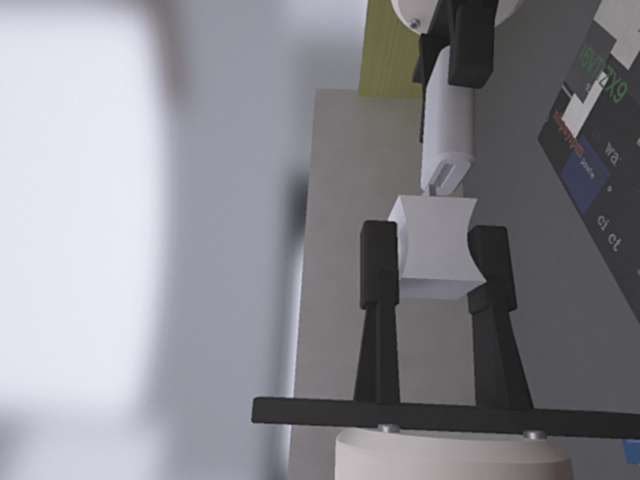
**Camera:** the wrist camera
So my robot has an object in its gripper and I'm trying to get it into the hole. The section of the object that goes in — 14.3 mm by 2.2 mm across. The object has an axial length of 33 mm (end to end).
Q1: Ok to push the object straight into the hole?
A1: No. Swing the object's rear end 5.5 degrees left and 2.6 degrees closer to the camera, pivoting on its leading end. Move the object 5.4 mm right and 2.9 mm farther from the camera. Then slide it straight in.

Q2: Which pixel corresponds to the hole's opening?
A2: [443, 176]

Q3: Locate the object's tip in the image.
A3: [426, 193]

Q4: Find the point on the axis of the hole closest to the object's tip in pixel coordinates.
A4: [442, 198]

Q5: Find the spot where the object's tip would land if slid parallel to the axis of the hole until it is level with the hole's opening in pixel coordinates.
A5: [427, 172]
